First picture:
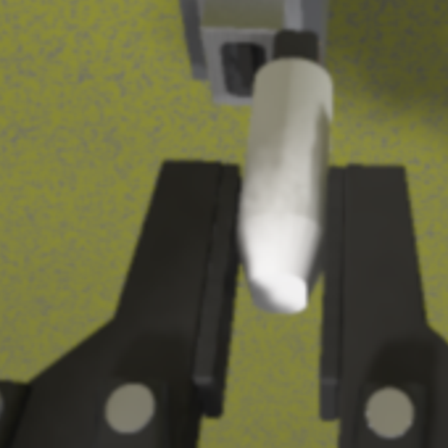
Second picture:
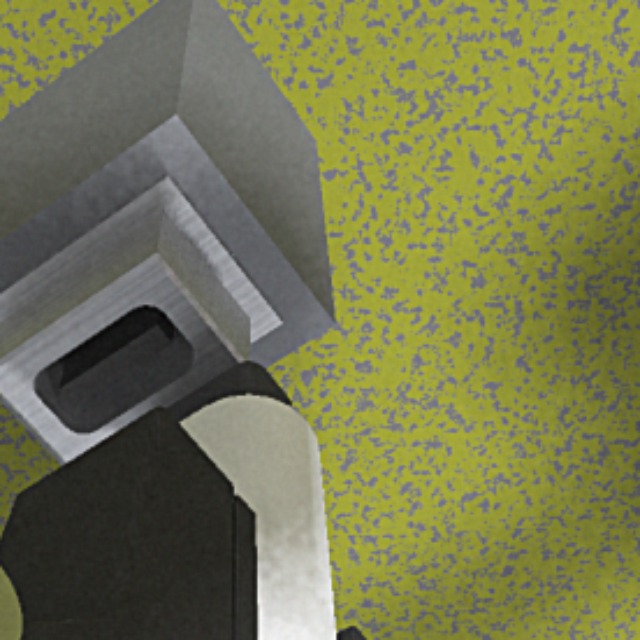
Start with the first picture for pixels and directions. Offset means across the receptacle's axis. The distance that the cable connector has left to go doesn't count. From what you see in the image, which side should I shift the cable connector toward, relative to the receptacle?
The left
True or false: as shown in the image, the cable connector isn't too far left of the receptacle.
True
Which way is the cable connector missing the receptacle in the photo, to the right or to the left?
It's missing it to the right.
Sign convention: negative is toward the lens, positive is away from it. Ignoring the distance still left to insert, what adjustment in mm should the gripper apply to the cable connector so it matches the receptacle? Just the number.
4.9
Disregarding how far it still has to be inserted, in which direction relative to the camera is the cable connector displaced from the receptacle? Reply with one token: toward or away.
toward
